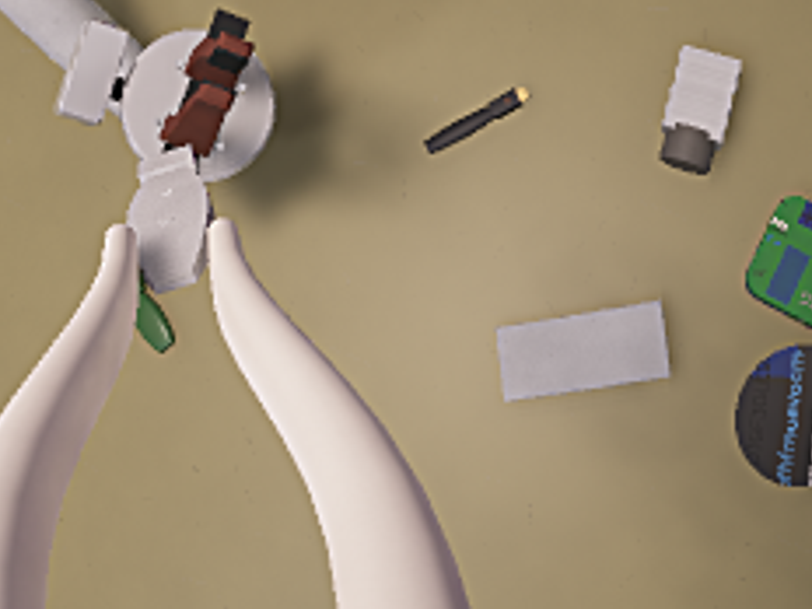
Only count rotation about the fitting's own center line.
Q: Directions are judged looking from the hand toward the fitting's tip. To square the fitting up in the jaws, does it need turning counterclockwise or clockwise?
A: Clockwise
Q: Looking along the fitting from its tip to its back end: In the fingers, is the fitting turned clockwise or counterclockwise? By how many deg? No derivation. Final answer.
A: Clockwise, 16.0 degrees
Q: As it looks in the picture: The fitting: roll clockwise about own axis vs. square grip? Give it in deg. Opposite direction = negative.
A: -16.0
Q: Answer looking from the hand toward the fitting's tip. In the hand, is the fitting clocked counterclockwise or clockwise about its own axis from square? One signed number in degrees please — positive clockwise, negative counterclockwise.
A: -16.0
